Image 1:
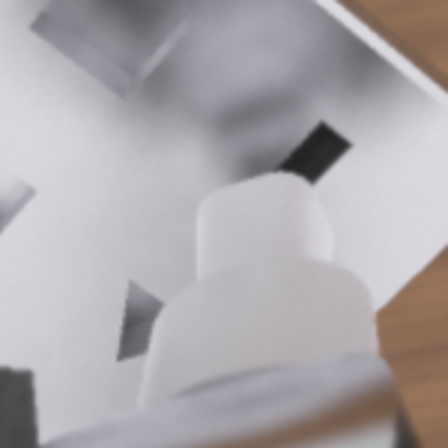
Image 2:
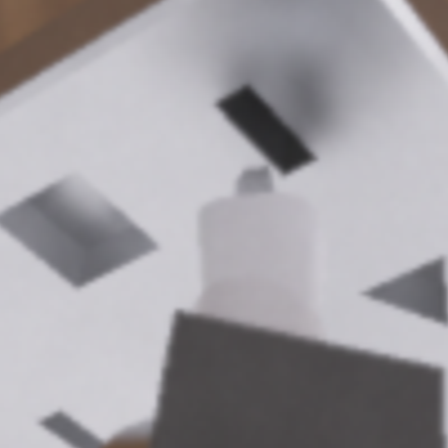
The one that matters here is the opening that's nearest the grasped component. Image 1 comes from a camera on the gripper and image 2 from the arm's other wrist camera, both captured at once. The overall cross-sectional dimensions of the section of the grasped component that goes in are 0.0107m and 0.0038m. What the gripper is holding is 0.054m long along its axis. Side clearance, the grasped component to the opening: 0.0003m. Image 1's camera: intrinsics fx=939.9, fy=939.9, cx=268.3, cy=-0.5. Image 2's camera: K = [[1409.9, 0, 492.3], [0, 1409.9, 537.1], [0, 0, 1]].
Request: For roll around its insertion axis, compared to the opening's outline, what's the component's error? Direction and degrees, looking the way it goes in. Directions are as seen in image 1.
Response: Clockwise 29°
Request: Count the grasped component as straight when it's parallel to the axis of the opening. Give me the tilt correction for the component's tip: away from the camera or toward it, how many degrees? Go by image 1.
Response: Away from the camera, 5°
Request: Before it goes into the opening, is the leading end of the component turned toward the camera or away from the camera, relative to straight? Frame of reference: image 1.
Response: toward
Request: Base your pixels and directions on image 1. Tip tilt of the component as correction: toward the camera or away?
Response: As correction, the tip should be tilted 5° away from the camera.
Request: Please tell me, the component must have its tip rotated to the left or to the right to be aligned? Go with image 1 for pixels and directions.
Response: To the left.
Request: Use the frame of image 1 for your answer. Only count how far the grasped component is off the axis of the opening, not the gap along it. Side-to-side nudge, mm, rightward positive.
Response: 4 mm
